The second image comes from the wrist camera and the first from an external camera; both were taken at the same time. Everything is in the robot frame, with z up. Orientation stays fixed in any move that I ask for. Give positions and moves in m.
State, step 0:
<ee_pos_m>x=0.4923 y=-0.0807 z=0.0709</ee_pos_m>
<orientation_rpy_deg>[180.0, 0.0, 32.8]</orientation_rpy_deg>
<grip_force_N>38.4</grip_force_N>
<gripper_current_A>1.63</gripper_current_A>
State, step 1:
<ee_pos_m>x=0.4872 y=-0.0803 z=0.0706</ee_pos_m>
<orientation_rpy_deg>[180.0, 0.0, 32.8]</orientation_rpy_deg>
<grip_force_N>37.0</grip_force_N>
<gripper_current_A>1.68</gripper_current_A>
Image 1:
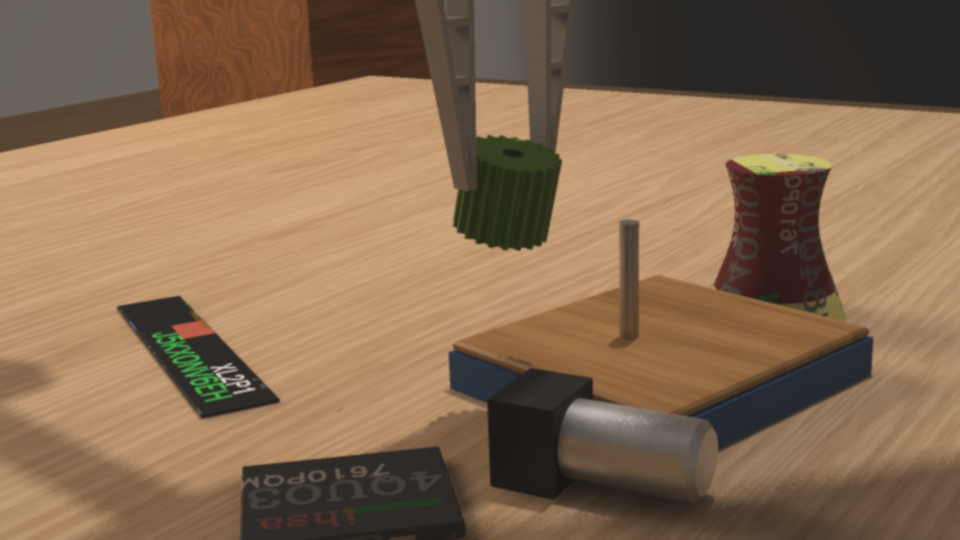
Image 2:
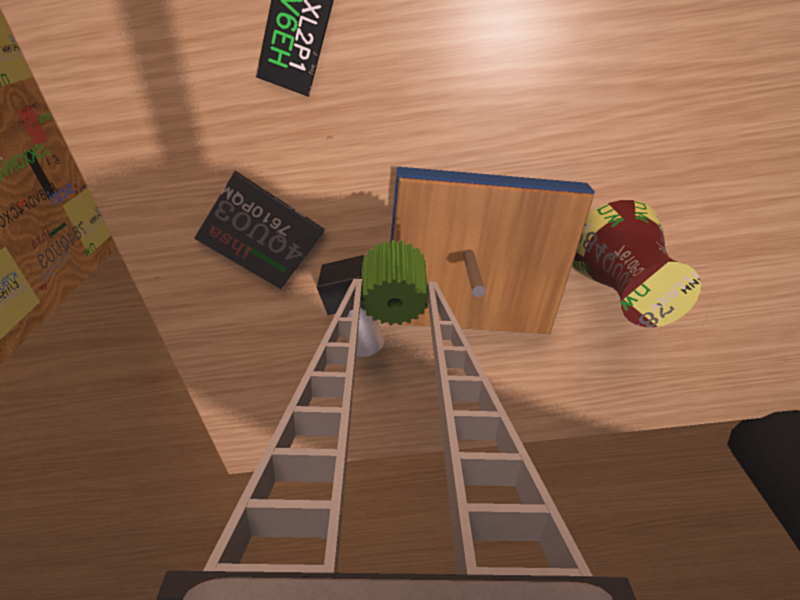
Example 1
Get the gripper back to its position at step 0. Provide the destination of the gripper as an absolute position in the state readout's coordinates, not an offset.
x=0.4923 y=-0.0807 z=0.0709
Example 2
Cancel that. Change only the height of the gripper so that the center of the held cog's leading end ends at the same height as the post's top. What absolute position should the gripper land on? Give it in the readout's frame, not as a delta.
x=0.4872 y=-0.0803 z=0.0671
